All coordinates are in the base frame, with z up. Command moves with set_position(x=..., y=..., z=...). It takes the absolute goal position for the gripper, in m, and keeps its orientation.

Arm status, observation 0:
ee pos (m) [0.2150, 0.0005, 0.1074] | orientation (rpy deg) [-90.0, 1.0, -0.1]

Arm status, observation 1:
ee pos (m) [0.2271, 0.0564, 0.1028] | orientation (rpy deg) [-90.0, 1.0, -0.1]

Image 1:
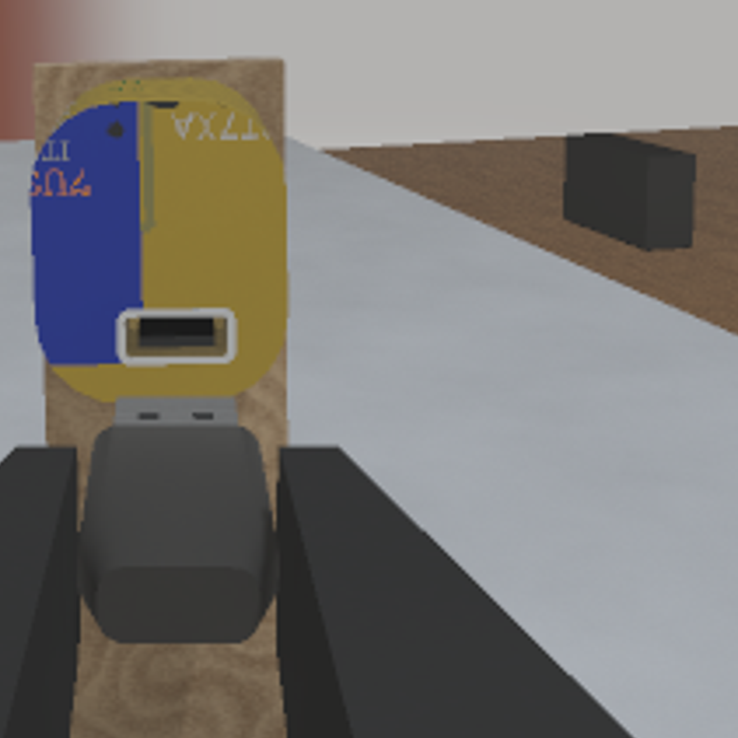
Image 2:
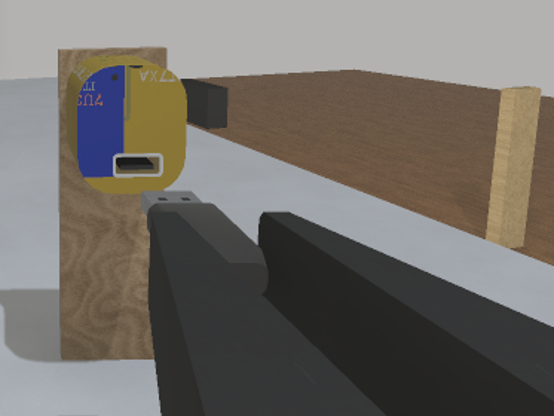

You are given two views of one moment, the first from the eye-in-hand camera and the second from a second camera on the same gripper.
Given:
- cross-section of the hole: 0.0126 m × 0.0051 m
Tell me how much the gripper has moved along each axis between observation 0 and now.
[0.0121, 0.0559, -0.0046]
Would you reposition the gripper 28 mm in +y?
set_position(x=0.2271, y=0.0844, z=0.1028)
